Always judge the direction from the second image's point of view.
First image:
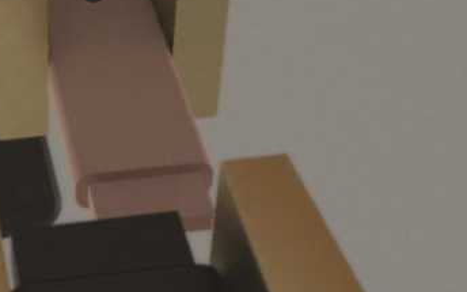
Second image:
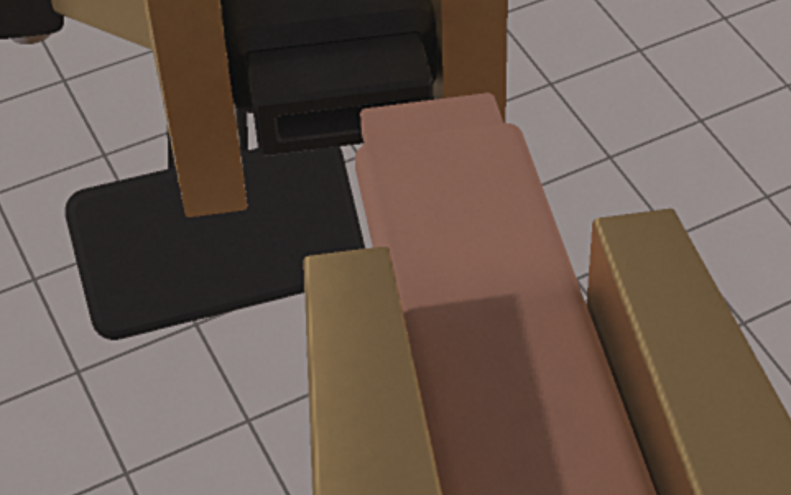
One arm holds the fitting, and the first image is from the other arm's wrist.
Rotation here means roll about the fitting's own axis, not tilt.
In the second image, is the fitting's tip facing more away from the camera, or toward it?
away

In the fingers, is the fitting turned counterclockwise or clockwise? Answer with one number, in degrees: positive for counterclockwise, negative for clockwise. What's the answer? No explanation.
0
